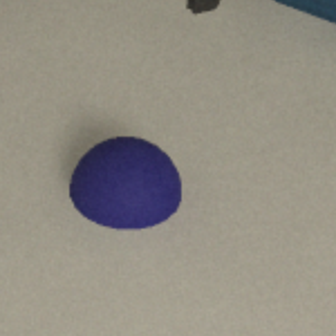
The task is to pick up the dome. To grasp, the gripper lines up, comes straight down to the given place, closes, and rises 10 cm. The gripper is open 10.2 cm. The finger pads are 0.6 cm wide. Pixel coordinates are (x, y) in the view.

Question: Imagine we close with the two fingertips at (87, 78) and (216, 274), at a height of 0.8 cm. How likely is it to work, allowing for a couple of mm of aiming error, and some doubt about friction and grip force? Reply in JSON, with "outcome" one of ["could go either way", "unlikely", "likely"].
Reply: {"outcome": "could go either way"}
